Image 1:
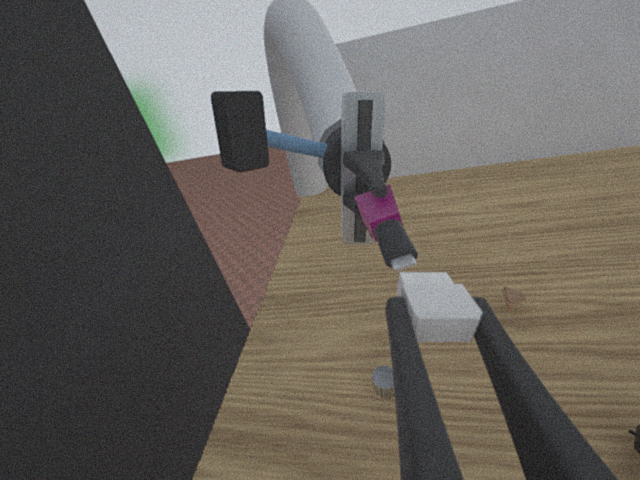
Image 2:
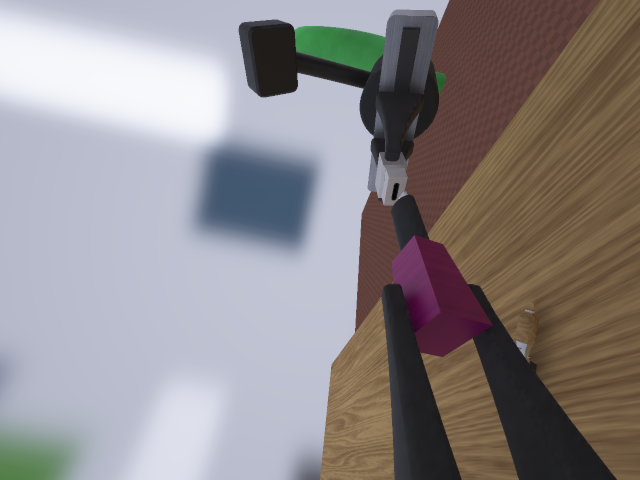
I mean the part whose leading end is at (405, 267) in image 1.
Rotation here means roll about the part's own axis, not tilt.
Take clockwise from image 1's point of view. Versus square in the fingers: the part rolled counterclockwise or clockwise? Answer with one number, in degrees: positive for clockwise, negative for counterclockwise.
-20
